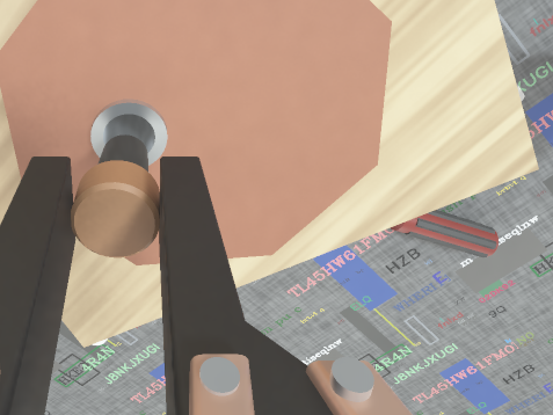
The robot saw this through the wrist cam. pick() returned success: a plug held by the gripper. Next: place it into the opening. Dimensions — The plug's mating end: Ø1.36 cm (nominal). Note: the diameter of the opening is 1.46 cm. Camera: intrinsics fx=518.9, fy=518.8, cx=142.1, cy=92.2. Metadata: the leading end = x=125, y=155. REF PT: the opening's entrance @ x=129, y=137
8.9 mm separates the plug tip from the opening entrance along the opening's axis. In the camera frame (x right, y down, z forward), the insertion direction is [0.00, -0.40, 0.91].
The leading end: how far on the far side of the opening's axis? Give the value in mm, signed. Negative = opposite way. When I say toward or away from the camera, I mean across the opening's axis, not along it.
0.4
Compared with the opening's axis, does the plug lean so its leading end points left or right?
Right
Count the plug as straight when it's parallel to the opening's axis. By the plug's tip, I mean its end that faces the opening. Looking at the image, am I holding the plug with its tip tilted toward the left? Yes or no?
No
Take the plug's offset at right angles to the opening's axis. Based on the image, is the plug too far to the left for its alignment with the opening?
Yes
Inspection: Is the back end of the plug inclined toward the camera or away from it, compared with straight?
The back end is inclined 1.9° toward the camera.
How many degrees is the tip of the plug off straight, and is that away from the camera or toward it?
1.9°, away from the camera
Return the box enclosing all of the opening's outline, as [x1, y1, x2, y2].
[103, 114, 155, 159]
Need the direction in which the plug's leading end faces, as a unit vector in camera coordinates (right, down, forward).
[0.04, -0.37, 0.93]
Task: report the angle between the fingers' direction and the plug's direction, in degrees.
3.3 deg
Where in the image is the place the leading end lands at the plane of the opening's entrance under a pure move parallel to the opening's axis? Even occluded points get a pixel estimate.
x=126, y=138
